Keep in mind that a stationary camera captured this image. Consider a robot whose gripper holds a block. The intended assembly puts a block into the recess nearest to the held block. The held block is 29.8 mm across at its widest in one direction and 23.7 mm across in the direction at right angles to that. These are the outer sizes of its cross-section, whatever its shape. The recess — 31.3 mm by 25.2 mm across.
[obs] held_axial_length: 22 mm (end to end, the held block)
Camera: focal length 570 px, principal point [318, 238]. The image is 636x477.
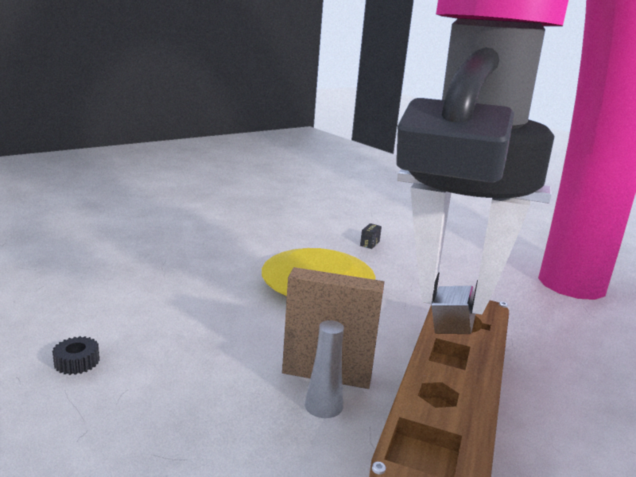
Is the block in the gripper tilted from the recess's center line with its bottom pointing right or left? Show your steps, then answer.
Bottom at [455, 324]
20 mm back along its center line: [452, 297]
If it were straight, that would be at [460, 298]
The difference has a component of 8.0 px left
At about 1.54 px/mm, that's 8.0 / 1.54 = 5.2 mm
Its tail end leans asin(5.2 / 20) = 15° that way, so its bottom points right
Answer: right
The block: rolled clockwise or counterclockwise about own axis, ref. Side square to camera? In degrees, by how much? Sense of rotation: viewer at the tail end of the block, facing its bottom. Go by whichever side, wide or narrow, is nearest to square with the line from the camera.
clockwise, 10°
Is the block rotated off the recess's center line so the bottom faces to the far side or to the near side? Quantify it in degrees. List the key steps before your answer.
If it were straight, the block would be seen about 61° from end-on
It's seen about 63° from end-on
Its tail end leans 63 - 61 = 2° to the far side, so its bottom points to the near side
Answer: near side, 2°
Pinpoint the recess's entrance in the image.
[449, 353]
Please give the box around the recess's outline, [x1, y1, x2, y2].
[428, 337, 470, 370]
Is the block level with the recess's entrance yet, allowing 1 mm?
no
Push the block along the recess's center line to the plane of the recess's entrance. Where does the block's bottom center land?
[449, 354]
